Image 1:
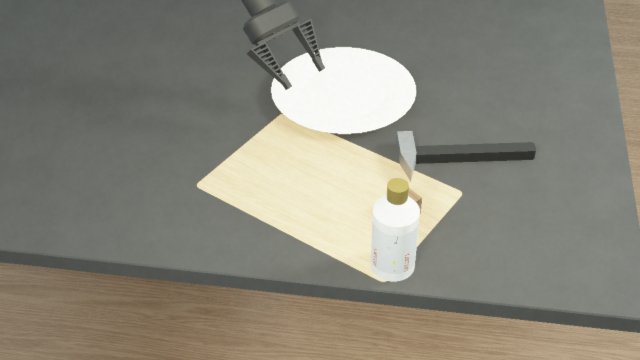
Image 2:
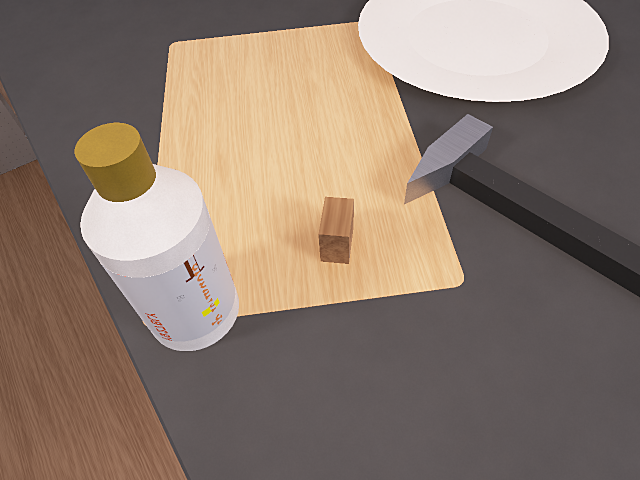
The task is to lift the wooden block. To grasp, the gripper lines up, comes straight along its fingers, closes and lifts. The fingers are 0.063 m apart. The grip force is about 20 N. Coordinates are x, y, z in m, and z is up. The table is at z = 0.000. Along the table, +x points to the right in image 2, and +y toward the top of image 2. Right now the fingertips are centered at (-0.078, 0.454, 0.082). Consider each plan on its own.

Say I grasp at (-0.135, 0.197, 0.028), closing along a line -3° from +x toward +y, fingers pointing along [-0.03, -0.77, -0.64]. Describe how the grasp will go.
It's held firmly, and lifts cleanly.

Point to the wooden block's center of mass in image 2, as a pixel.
(337, 230)

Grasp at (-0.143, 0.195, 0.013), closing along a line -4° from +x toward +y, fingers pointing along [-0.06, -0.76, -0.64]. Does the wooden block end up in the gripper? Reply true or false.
true

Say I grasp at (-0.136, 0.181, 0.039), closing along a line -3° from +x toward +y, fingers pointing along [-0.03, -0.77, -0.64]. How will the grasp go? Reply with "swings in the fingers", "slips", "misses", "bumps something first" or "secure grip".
misses

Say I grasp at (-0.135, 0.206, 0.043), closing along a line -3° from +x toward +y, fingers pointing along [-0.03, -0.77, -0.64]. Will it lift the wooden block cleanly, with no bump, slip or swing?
No

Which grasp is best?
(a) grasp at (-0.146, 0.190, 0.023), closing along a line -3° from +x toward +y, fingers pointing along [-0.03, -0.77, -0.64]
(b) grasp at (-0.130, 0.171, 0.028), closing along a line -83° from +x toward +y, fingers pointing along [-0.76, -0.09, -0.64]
(a)

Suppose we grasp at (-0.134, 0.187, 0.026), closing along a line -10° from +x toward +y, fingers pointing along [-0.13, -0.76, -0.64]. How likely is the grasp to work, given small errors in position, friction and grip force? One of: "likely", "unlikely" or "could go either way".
likely

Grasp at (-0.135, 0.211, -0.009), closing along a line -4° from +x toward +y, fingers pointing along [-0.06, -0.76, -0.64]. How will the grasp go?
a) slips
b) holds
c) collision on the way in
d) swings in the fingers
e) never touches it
c
